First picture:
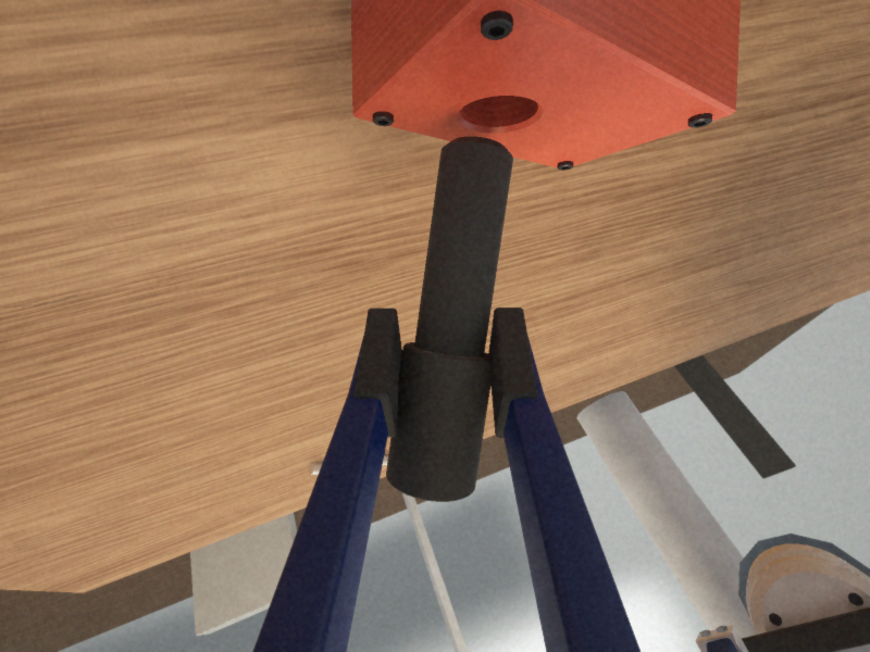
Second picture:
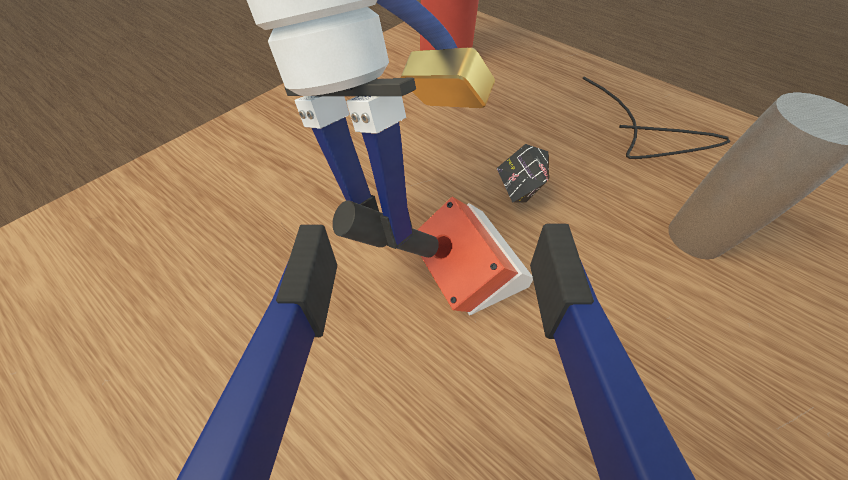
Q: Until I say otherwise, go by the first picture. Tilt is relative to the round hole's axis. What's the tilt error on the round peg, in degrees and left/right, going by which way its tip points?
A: 8.2° right
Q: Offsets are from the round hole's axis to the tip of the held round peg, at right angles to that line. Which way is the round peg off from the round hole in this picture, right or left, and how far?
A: Left, 5 mm
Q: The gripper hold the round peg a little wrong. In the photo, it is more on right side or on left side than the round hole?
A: Left side
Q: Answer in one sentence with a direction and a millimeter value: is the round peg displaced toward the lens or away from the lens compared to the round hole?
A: It is displaced 2 mm away from the lens.
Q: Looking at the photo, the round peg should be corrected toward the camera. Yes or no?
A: Yes
